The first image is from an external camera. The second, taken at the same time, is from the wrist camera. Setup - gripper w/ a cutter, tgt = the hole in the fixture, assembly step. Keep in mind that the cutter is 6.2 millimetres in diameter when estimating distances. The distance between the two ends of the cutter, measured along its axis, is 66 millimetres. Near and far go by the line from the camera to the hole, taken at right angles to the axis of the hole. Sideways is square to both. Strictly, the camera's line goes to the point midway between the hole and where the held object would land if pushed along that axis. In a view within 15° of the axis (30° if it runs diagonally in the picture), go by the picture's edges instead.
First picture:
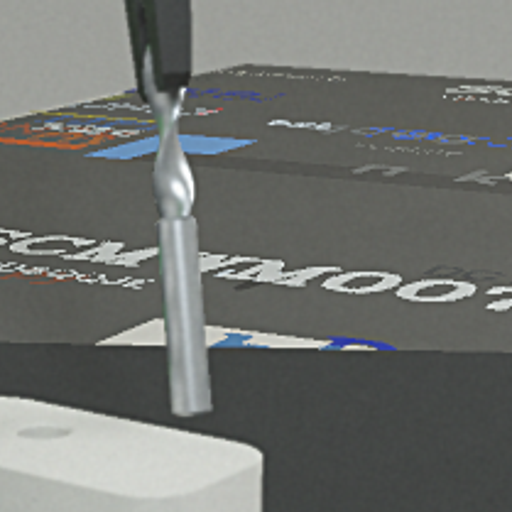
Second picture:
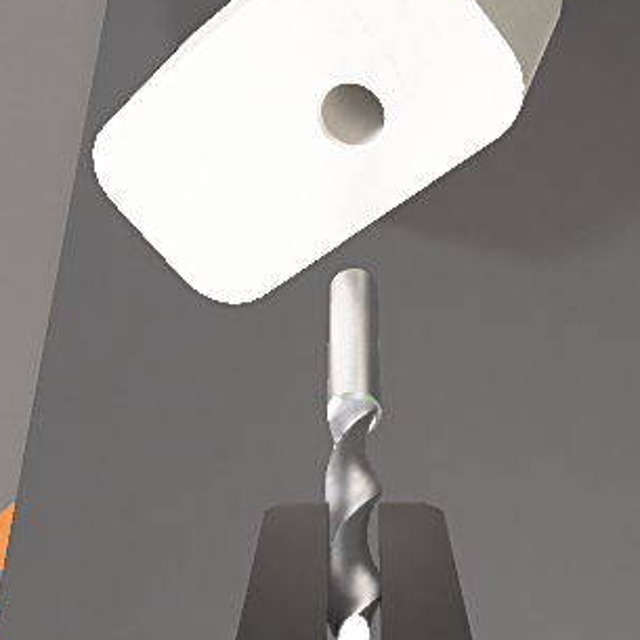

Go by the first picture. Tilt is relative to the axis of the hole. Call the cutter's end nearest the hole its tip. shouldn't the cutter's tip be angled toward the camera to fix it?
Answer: no

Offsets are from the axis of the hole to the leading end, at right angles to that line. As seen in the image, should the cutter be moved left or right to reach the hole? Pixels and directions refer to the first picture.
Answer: Left

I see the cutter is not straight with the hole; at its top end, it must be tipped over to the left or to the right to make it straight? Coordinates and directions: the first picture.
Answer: It must be tipped to the right.

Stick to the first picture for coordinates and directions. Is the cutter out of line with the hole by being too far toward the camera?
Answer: No
